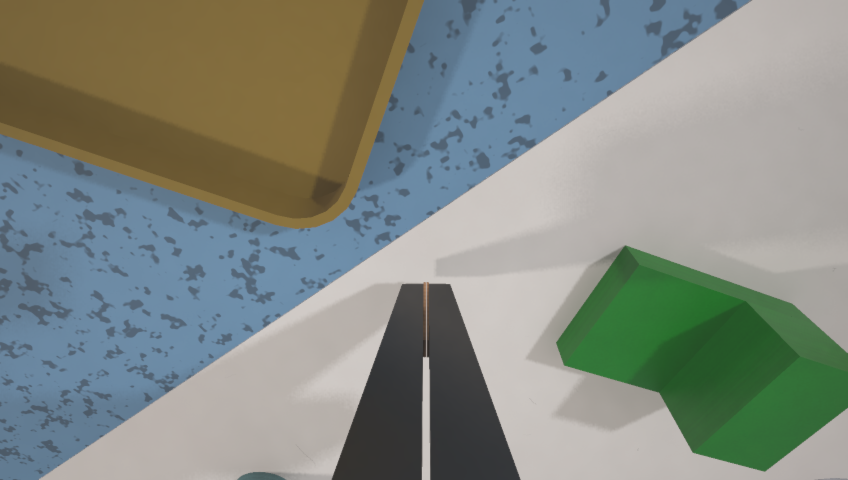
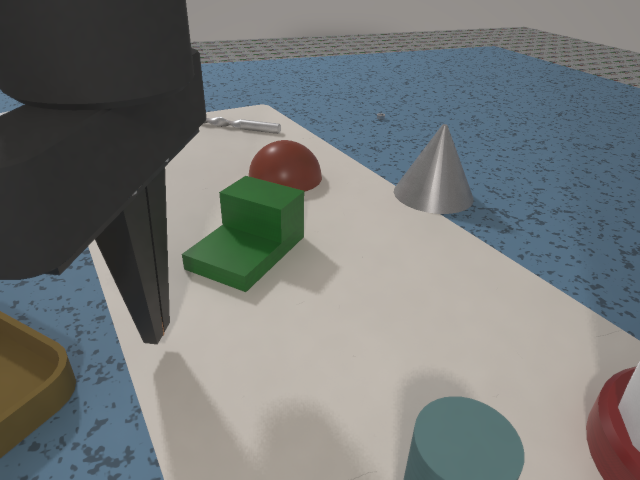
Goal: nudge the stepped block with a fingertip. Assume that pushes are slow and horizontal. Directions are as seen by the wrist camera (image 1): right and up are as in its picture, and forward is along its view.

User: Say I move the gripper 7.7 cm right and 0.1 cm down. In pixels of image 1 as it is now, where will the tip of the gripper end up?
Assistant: (641, 294)

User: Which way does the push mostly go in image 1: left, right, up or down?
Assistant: right

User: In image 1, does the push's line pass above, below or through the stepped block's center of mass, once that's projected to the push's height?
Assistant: Above it

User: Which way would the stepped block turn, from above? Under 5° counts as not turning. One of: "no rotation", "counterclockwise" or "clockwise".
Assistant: clockwise

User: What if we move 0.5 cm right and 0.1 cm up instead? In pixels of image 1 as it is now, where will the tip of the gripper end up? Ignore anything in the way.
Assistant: (439, 286)

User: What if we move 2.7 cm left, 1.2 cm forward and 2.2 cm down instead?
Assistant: (355, 343)

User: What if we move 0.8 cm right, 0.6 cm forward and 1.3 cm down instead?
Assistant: (446, 323)

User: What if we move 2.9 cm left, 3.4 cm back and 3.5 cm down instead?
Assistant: (322, 425)

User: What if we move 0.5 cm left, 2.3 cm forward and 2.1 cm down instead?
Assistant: (414, 334)
